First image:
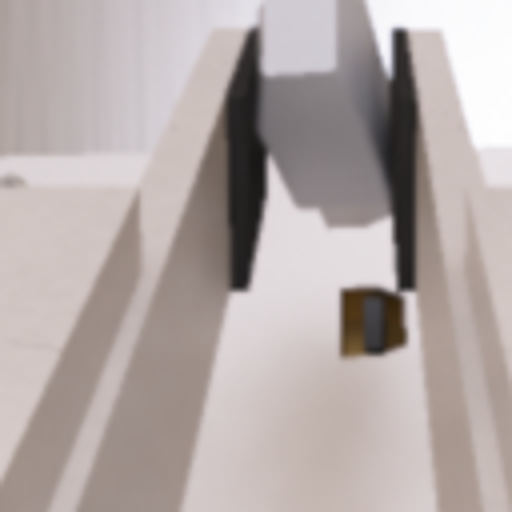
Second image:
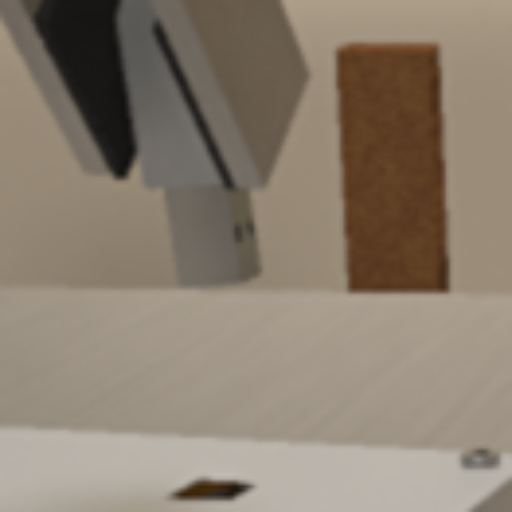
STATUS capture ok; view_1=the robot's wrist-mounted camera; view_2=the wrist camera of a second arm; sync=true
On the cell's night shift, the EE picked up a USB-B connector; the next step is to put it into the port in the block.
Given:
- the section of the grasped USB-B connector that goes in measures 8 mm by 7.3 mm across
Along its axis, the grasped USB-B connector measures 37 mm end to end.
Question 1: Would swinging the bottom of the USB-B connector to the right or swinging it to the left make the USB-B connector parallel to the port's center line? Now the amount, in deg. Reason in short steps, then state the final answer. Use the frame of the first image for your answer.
Bottom at (361, 193)
30 mm back along its center line: (313, 66)
If it were straight, that would be at (342, 60)
The difference has a component of 29.4 px to the left
At about 11.1 px/mm, that's 29.4 / 11.1 = 2.6 mm
Its rear end leans asin(2.6 / 30) = 5° that way, so its bottom points to the right
Answer: left, 5 degrees
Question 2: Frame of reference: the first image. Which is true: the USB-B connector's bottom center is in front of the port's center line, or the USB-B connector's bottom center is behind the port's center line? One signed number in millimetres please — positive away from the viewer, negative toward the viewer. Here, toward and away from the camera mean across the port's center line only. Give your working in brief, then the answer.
The first image: bottom at (361, 193), port at (373, 321)
The second image: bottom at (223, 281), port at (213, 490)
Let g be the gap along the axis, d the offset away from the first image's camera, and s the offset to the right in the first image
s ≈ 0.8 mm
In the first image it looks 13.7 mm out along the axis: 0.32 g + 0.95 d - 0.01 s = 13.7
In the second image it looks 24.1 mm out along the axis: 0.97 g + 0.24 d - 0.08 s = 24.1
Solving: g = 23.3 mm, d = 6.6 mm
Answer: 6.6
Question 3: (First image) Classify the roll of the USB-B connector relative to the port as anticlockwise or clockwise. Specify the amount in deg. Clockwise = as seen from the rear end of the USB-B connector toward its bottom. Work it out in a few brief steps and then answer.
Across its bottom, its midline runs from (328, 195) to (394, 191)
Matched to the port, that would run from (328, 195) to (394, 191)
So it's rolled about 0°
Answer: 0 degrees
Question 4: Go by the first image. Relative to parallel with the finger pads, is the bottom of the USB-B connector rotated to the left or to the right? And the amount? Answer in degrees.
right, 8 degrees
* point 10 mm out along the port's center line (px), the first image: (369, 293)
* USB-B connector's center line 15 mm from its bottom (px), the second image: (203, 152)
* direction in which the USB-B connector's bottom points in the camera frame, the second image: [0.10, 0.96, 0.27]
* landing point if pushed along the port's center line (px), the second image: (236, 476)
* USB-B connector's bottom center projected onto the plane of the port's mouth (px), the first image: (372, 269)
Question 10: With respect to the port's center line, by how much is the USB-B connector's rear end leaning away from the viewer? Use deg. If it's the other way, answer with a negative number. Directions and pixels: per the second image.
1
